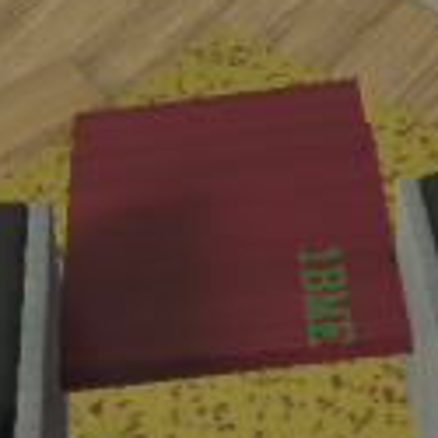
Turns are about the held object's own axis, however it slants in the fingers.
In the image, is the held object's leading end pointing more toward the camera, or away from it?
Away

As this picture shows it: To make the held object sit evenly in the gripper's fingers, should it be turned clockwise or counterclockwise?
Clockwise

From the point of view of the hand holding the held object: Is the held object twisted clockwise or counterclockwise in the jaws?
Counterclockwise
